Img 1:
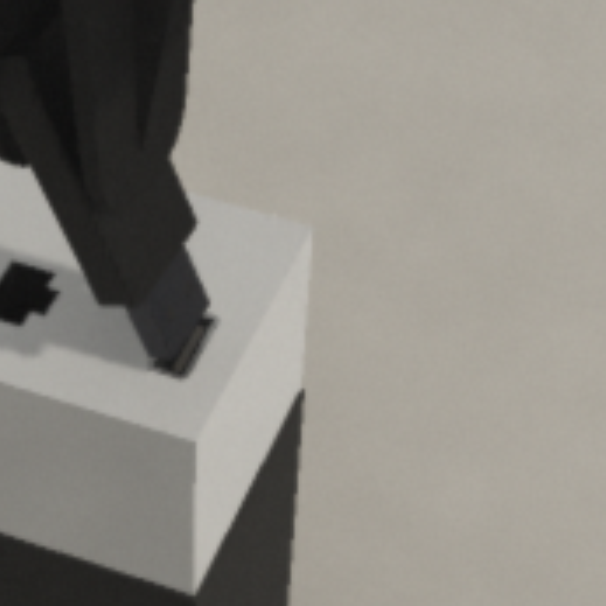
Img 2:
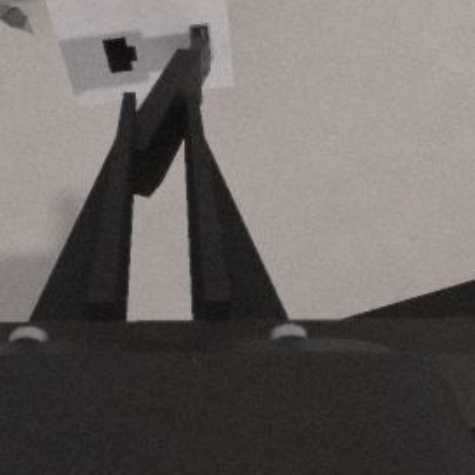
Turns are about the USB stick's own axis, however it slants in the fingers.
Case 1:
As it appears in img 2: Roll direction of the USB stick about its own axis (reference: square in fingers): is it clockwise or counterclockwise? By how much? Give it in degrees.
Counterclockwise, 5°

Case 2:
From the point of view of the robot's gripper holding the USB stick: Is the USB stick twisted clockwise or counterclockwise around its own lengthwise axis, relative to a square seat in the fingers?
Counterclockwise

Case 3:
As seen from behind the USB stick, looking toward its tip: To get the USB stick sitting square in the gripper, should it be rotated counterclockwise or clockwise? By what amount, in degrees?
Clockwise, 5°
